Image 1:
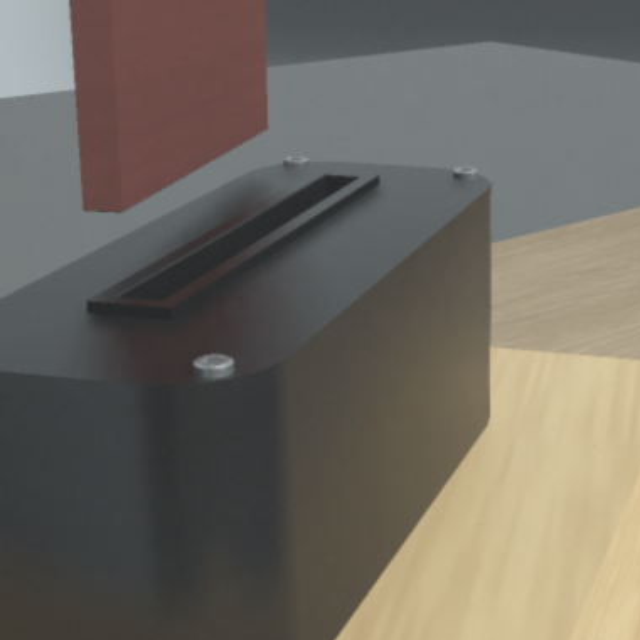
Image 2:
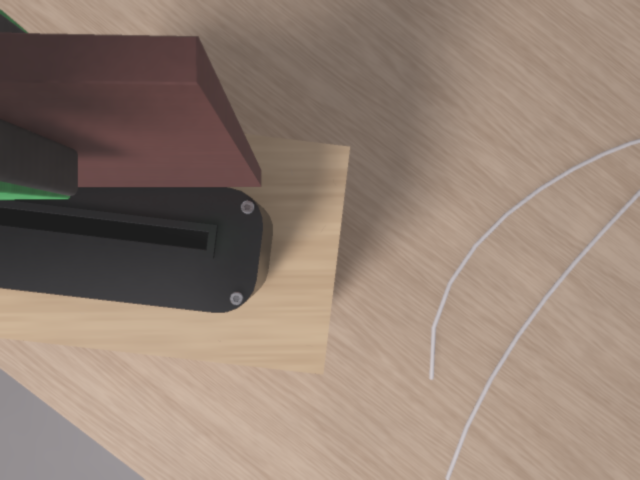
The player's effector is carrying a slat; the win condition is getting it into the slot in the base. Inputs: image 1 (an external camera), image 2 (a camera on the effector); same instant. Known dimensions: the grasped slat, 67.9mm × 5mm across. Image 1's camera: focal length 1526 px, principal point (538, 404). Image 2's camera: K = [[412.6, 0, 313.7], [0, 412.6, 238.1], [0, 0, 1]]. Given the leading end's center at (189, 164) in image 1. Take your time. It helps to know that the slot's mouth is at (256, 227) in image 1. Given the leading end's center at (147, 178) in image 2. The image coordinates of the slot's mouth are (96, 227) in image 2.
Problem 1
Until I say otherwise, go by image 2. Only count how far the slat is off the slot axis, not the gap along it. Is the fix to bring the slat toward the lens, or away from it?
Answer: Away from the lens, 13.6 mm.

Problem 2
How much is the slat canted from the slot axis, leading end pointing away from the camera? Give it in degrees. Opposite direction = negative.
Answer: +2

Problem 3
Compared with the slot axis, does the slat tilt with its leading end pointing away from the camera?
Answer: yes

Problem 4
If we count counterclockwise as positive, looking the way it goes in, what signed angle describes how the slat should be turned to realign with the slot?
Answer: -7°

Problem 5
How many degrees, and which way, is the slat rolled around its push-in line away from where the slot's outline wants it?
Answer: 7° counterclockwise.

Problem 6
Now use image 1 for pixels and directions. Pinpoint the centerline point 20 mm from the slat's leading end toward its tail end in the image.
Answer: (182, 22)

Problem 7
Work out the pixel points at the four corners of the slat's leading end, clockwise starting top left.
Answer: (83, 211), (238, 128), (268, 129), (122, 213)

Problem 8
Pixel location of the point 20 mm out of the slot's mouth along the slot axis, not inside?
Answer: (248, 76)

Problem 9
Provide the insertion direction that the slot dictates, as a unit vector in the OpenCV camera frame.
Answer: [-0.02, 0.94, 0.35]

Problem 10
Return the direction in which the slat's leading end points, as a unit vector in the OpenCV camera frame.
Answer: [-0.03, 0.95, 0.33]

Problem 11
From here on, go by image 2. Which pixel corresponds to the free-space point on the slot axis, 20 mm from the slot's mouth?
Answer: (57, 224)

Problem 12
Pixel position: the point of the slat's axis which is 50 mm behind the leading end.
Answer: (47, 136)

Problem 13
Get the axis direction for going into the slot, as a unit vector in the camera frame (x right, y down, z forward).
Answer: [-0.02, 0.01, 1.00]

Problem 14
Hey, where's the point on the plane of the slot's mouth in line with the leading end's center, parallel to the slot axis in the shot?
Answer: (153, 180)

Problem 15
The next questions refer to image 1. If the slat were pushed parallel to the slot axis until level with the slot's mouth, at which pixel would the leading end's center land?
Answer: (191, 195)
